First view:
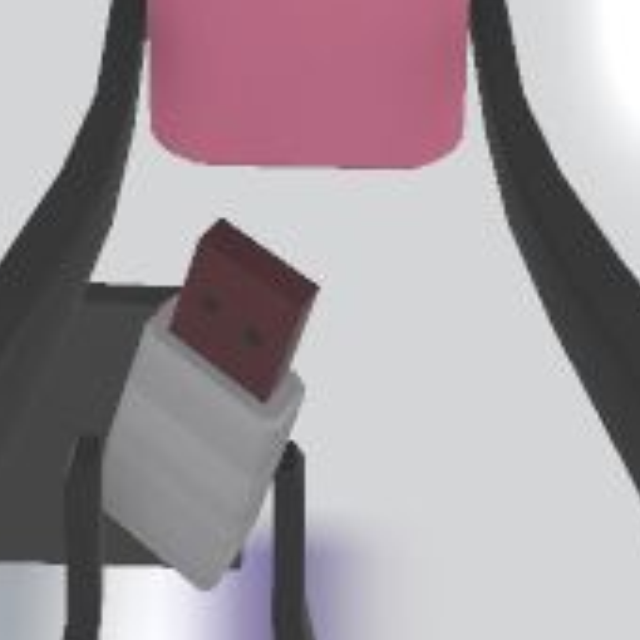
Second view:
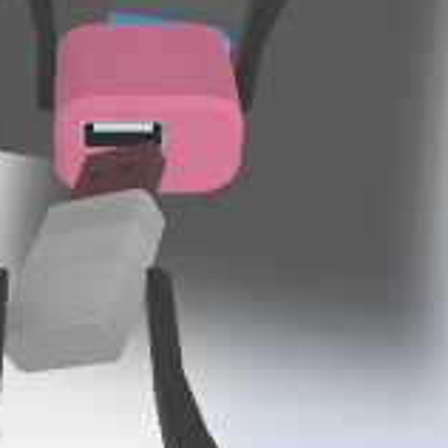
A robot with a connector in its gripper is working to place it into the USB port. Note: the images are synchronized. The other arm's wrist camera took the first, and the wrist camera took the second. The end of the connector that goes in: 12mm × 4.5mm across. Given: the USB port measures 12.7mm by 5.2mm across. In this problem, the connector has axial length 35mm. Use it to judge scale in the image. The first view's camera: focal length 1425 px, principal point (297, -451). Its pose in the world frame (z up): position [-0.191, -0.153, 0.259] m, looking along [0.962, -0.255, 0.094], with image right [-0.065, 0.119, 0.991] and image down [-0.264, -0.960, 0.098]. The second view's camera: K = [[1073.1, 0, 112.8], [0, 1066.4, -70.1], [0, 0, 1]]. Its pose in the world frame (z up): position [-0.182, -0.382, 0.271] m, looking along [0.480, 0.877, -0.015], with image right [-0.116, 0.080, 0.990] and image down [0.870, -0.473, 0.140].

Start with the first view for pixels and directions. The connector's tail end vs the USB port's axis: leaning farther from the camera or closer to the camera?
Farther
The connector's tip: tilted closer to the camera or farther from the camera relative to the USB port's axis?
Closer
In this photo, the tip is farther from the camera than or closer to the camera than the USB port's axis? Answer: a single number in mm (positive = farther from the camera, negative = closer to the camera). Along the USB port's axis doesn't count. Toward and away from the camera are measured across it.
-4.9
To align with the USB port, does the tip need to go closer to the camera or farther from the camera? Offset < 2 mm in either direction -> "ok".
Farther
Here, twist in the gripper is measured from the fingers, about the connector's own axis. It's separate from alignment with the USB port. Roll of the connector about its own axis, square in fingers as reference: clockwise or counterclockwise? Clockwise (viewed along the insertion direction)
Counterclockwise
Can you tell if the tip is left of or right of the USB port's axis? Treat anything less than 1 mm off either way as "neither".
neither
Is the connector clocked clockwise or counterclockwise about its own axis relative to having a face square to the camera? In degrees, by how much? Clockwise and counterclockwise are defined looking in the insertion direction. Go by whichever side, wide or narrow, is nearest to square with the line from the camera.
Counterclockwise, 16°
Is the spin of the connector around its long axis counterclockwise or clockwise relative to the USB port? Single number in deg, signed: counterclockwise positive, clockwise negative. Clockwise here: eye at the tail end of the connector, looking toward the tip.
+28
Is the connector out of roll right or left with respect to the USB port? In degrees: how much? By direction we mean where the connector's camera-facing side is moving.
Left, 28°
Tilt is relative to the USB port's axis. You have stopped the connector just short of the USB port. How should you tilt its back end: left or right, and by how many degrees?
Right, 16°
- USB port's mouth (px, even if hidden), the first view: (263, 130)
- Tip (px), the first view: (259, 262)
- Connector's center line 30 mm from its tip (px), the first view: (179, 486)
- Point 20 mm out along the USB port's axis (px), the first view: (263, 297)
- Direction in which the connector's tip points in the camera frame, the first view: [0.28, -0.92, -0.29]
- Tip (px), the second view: (126, 158)
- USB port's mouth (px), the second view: (123, 134)
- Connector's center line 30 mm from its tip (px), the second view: (70, 314)
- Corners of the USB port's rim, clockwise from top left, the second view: (84, 122), (163, 122), (161, 147), (84, 147)
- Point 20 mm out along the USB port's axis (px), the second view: (129, 224)
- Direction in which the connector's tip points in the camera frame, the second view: [0.25, -0.49, 0.84]
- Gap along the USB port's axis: 11.2 mm
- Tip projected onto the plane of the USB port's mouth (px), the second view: (123, 111)
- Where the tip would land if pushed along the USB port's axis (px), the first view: (259, 164)
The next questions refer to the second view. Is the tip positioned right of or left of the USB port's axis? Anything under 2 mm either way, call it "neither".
neither
